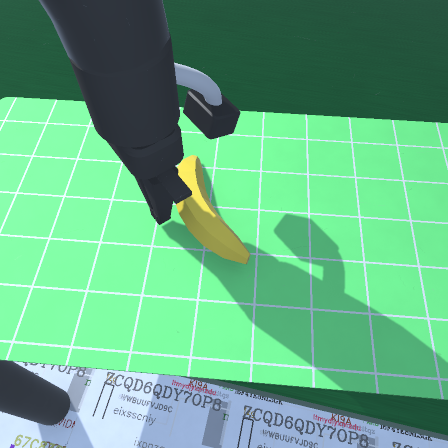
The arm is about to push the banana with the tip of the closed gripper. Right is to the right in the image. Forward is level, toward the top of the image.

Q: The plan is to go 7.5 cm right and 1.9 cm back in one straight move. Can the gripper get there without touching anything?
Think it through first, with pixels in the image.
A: Path of the gripper's tip: (161, 216) to (234, 232)
Height above the table: 1.4 cm to 1.4 cm
After 1.3 cm, a finger hits the banana at (182, 219).
Answer: No.
